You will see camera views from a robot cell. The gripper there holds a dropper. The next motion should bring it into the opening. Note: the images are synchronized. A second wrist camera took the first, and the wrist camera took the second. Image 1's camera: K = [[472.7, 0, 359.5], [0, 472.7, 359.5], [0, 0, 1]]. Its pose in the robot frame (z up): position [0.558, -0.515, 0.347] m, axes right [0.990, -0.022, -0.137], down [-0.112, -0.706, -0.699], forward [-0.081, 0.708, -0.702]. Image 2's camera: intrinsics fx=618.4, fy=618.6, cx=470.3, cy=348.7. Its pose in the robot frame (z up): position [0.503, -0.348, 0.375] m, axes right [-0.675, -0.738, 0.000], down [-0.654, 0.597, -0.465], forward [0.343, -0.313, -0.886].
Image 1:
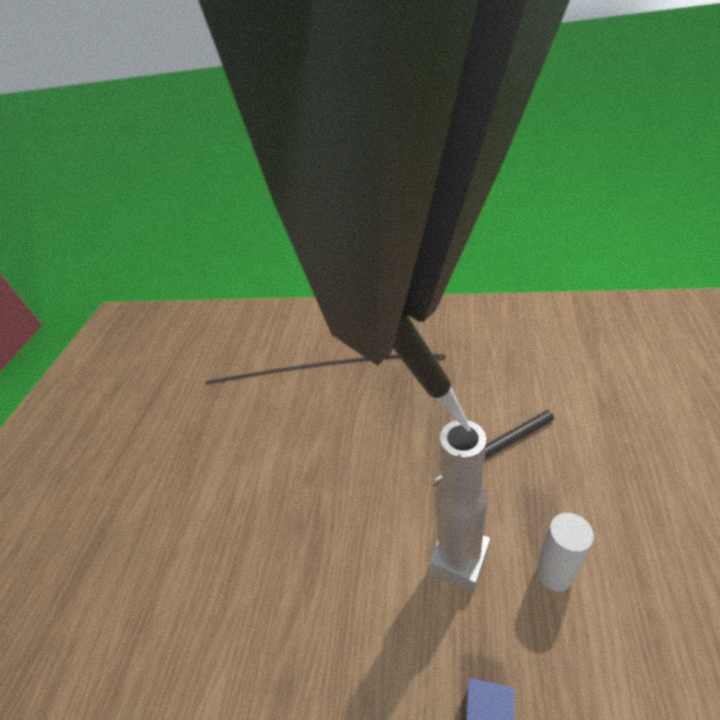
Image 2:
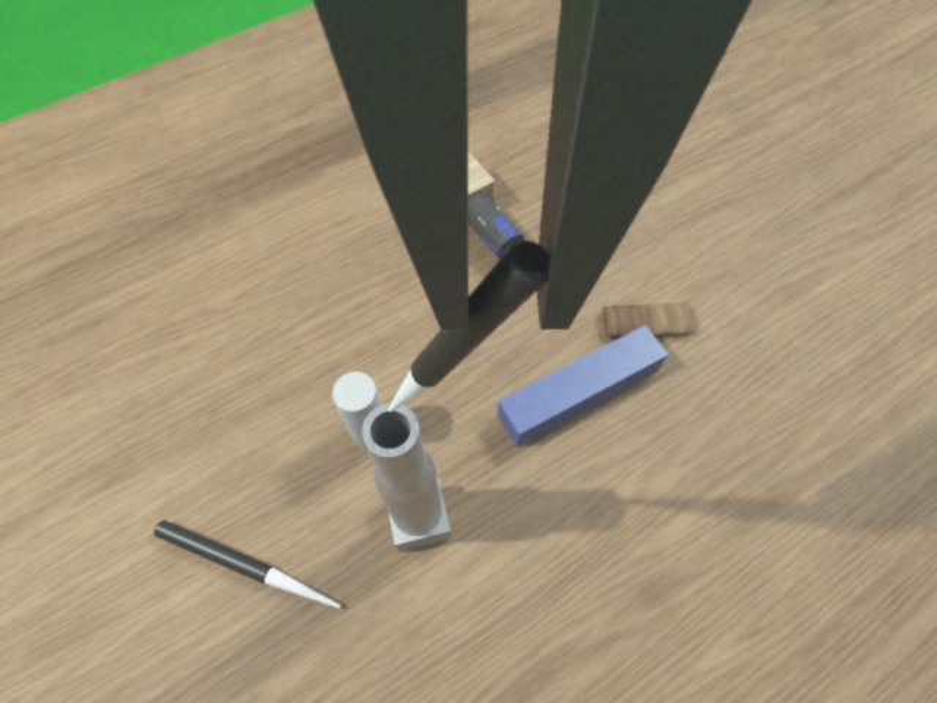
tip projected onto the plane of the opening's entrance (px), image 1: [468, 443]
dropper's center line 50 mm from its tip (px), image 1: [434, 381]
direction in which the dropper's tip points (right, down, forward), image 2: [-0.35, 0.34, 0.87]
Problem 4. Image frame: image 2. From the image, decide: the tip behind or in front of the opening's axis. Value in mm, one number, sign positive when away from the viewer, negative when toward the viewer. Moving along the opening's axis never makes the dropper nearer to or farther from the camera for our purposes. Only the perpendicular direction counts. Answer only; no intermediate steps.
3.2
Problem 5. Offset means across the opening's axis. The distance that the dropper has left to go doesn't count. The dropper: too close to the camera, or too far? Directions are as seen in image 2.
Too far
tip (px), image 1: [468, 429]
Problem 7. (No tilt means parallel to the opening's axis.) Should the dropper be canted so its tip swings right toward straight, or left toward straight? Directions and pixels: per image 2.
Right
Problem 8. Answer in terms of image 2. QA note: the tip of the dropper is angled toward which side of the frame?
Left
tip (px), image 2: [390, 409]
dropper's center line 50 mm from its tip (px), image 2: [431, 367]
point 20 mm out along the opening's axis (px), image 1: [463, 412]
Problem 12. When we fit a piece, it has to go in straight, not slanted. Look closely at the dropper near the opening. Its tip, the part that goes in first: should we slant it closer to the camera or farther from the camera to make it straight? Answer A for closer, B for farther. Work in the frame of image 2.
A
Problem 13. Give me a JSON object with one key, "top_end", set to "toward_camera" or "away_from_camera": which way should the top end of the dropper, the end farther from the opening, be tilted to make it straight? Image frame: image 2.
{"top_end": "away_from_camera"}
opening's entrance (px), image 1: [462, 437]
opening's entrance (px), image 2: [390, 429]
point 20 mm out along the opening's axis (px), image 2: [383, 409]
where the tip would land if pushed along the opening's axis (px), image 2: [393, 420]
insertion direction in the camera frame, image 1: [0.14, 0.70, 0.70]
